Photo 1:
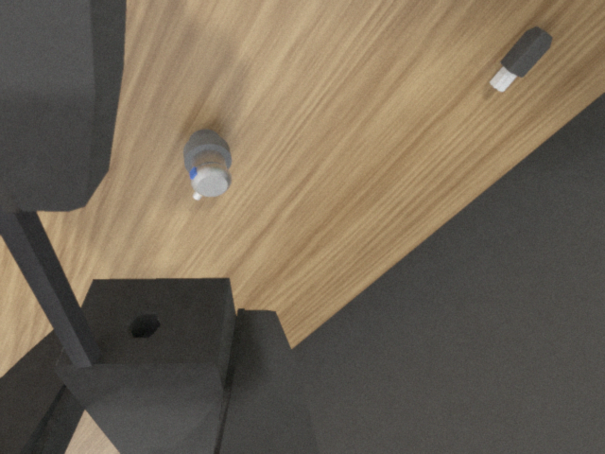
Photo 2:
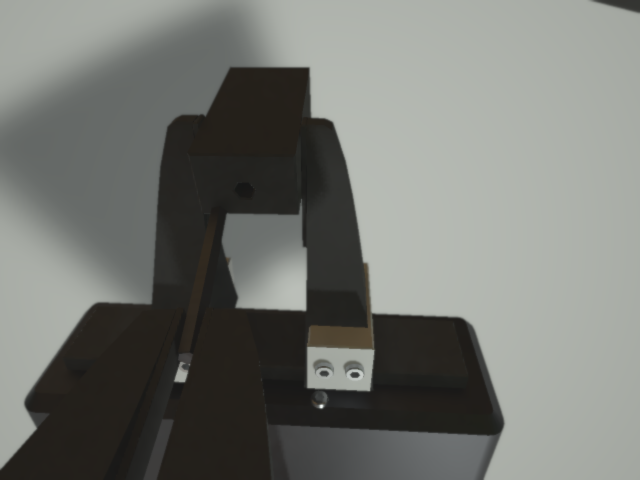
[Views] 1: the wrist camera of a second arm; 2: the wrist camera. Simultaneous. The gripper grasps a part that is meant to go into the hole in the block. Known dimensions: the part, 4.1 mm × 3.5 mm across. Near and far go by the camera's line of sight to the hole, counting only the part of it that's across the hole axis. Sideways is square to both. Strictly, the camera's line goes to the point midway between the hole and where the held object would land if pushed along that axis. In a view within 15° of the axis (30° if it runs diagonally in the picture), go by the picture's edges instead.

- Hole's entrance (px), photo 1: [144, 324]
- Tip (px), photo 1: [86, 356]
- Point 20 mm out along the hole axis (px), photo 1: [101, 227]
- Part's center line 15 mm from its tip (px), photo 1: [51, 289]
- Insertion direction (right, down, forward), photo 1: [0.00, 0.73, 0.69]
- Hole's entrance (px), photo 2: [244, 191]
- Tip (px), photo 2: [218, 212]
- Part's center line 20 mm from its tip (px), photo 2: [205, 276]
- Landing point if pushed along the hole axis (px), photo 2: [219, 210]
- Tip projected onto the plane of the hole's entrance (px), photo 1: [87, 358]
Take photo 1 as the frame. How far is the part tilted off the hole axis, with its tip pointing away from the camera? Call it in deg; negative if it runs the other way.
+3
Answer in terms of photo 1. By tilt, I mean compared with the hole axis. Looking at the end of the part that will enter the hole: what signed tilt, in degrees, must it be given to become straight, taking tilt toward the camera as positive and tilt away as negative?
3°
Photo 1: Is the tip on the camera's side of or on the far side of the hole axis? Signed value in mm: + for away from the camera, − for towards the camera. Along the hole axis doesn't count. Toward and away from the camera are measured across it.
-0.5
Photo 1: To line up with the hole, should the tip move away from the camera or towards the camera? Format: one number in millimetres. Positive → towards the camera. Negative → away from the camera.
-0.5
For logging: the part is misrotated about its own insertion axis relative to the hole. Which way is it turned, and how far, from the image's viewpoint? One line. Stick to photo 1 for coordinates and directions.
counterclockwise 11 degrees
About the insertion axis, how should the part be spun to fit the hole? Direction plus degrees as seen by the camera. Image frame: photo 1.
CW 11°
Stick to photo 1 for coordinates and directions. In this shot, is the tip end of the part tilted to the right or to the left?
It's tilted to the left.
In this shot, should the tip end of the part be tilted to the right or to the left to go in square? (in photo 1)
It should be tilted to the right.
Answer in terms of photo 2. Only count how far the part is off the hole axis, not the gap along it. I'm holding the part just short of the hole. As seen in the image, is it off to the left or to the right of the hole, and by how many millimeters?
To the left, 4.0 mm
